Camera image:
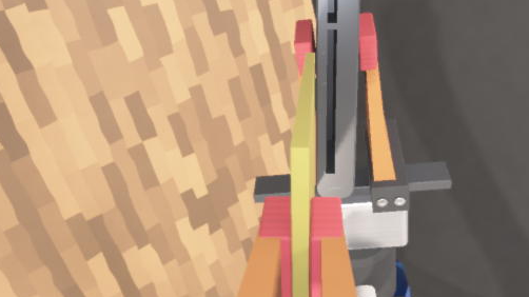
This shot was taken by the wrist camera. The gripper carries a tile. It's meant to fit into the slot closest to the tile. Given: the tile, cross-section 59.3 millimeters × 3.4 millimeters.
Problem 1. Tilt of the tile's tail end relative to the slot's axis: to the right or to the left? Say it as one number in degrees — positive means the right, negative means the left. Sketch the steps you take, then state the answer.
Tip at (310, 126)
50 mm back along its center line: (306, 183)
If it were straight, that would be at (307, 183)
The difference has a component of 1.1 px to the left
At about 3.39 px/mm, that's 1.1 / 3.39 = 0.3 mm
Its tail end leans asin(0.3 / 50) = 0° that way
So: 0

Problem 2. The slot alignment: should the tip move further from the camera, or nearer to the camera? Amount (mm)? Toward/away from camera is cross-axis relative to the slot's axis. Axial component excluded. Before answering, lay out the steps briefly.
Tip at (310, 126), slot at (331, 104)
Gap along the axis ≈ 2.8 mm
Pushed straight in, it lands at (310, 124)
Its miss has a component of 19.1 px further from the camera
Scale that way ≈ 2.38 px/mm
Offset = 19.1 / 2.38 = 8.0 mm
So: 8.0 mm nearer

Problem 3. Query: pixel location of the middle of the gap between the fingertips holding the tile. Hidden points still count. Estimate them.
(303, 233)

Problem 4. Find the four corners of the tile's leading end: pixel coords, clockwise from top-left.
(305, 52), (314, 52), (314, 194), (306, 194)

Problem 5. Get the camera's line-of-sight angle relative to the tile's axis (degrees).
19

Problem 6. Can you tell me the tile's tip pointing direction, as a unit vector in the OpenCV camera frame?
[0.01, -0.29, 0.96]
